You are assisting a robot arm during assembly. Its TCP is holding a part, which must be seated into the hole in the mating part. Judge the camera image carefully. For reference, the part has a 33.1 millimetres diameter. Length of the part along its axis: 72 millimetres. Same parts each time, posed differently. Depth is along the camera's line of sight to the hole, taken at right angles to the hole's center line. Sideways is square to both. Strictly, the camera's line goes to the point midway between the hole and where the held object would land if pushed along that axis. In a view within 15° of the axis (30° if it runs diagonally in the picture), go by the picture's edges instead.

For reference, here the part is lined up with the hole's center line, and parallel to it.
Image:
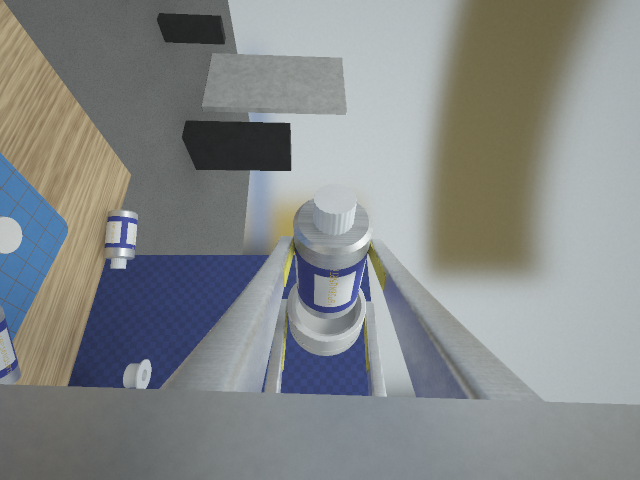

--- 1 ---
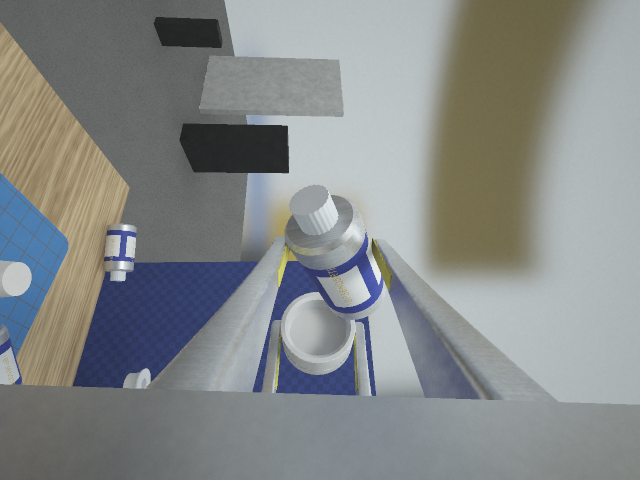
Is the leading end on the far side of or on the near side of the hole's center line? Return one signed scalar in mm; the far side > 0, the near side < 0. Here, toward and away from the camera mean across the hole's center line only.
7

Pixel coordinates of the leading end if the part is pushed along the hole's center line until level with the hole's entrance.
[350, 318]

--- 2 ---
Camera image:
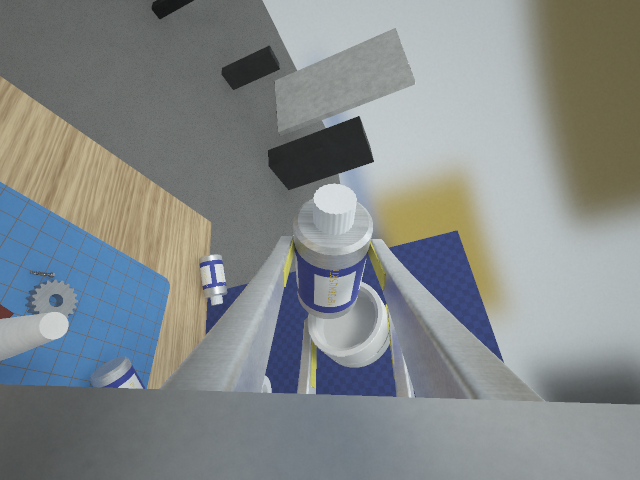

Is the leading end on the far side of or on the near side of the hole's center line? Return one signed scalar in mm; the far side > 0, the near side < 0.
8

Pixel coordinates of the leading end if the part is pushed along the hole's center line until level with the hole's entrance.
[337, 304]

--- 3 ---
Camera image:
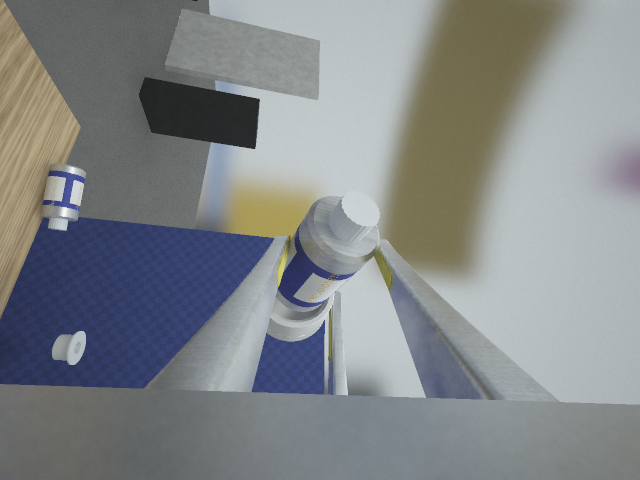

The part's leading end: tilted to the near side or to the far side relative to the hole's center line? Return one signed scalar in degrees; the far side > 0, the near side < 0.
0

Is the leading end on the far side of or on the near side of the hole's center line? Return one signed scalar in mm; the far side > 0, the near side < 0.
-1

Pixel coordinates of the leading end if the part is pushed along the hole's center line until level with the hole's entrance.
[296, 290]

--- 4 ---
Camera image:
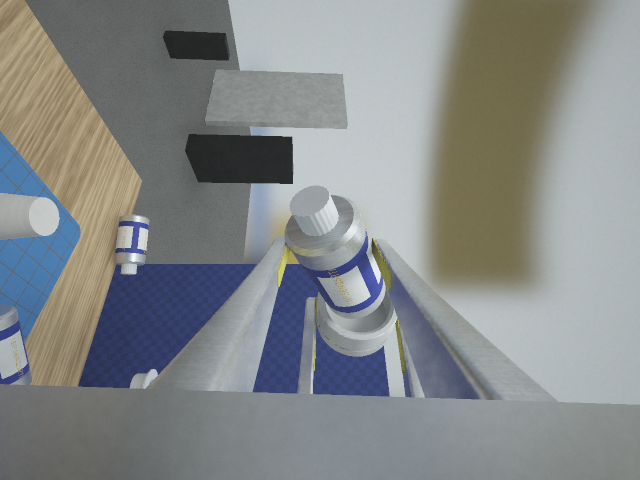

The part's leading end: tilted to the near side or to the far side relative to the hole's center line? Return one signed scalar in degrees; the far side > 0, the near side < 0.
6

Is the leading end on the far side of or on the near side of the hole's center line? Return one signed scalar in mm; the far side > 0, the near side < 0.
0

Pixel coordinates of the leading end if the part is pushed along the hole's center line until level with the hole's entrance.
[354, 298]

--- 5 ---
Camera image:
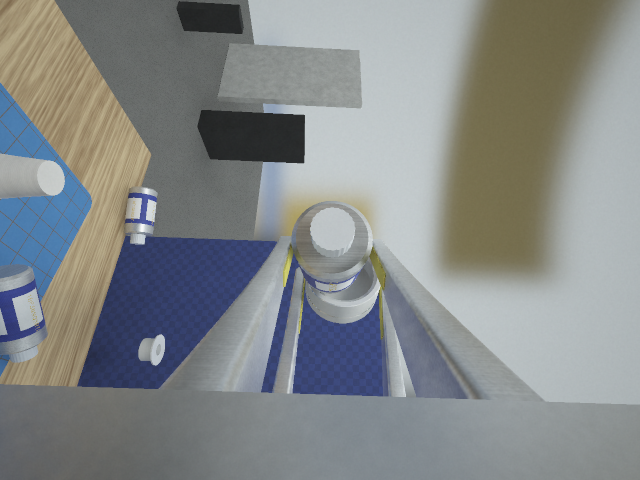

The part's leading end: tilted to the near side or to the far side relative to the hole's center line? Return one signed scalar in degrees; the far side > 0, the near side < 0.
22

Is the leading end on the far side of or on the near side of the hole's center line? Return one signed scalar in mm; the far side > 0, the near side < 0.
-1

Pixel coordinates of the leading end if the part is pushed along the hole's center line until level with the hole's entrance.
[329, 271]
